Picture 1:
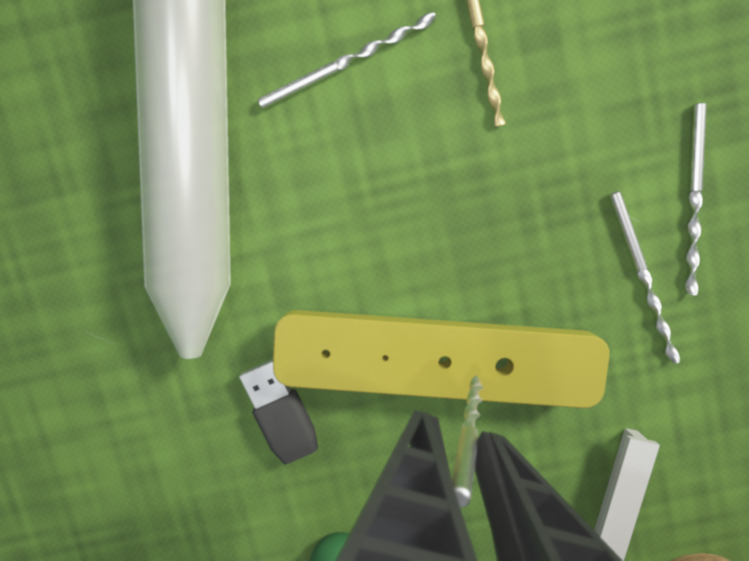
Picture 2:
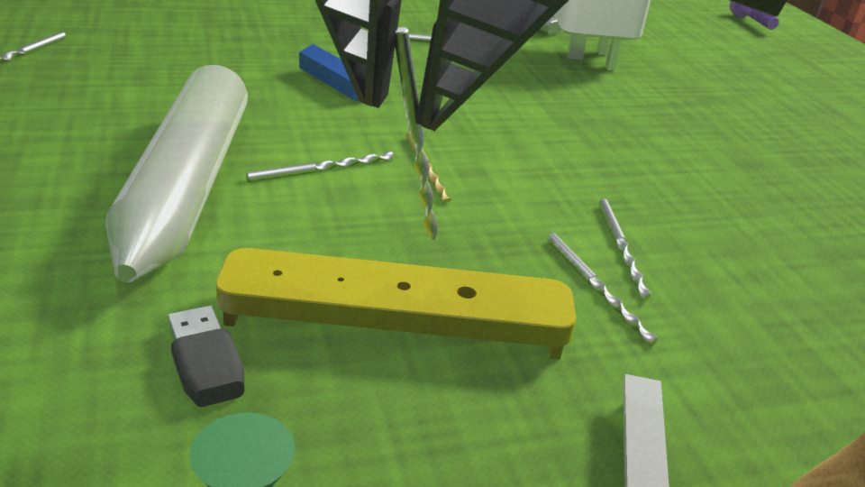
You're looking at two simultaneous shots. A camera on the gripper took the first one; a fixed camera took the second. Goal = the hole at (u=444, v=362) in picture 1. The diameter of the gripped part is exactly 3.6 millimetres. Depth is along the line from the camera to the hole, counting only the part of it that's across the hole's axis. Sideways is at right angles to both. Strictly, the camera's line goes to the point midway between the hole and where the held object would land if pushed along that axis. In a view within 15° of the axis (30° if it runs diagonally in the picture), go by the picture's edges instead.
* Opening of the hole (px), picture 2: x=403, y=286
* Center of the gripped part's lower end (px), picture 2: x=432, y=236

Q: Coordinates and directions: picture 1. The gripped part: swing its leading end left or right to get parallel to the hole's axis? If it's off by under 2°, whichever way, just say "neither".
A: Left

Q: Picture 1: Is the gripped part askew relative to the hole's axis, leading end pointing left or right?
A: Right

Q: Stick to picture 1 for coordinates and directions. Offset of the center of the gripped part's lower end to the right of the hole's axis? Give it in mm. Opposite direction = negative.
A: 5.7
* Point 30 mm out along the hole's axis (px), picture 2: x=412, y=194
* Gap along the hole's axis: 17.3 mm
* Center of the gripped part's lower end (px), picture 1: x=476, y=381
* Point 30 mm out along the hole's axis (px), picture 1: x=460, y=398
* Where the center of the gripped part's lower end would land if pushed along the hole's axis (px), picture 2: x=426, y=287
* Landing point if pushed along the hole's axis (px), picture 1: x=466, y=362
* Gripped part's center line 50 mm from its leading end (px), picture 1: x=463, y=474

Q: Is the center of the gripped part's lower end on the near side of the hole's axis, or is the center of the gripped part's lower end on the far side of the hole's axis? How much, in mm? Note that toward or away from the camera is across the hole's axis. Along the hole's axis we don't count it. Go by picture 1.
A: Far side, 2.9 mm

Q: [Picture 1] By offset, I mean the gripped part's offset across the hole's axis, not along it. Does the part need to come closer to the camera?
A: Yes.

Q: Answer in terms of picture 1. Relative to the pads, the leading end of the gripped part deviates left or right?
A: Right
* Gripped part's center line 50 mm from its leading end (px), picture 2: x=405, y=62
